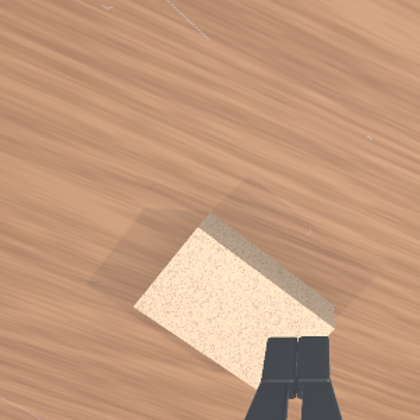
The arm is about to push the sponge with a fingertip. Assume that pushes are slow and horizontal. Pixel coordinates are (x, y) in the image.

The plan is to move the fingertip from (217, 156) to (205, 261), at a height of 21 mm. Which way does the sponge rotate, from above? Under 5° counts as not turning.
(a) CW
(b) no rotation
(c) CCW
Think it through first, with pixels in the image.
In the image, it goes mostly down.
The center of mass is at (239, 305). Projected to the push's height, it's at (237, 312).
The push's line passes left of the center of mass.
Pushing down, left of the center of mass, turns it counterclockwise.
Answer: c
